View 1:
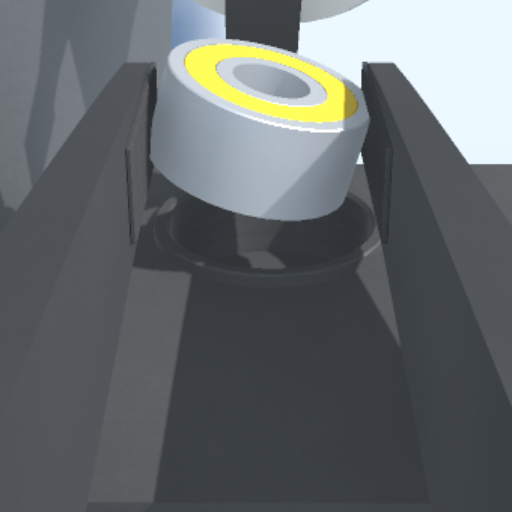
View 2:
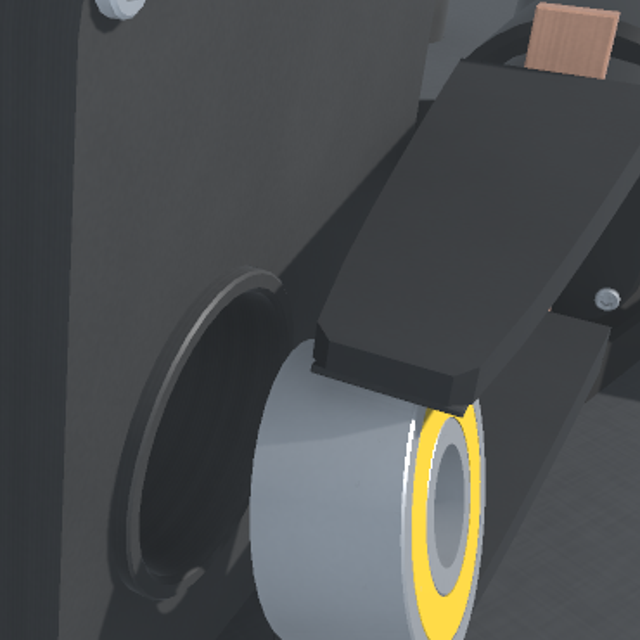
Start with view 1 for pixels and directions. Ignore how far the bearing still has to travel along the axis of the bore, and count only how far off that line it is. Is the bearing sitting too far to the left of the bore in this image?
Yes
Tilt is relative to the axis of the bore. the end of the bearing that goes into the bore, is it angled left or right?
left
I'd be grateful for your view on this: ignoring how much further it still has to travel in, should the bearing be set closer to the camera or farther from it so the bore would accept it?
farther
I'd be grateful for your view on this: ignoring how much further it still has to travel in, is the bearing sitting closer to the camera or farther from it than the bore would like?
closer
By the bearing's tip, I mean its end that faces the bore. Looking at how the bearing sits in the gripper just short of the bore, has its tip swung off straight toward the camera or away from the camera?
Its tip has swung 3° away from the camera.
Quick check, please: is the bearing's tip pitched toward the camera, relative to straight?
No
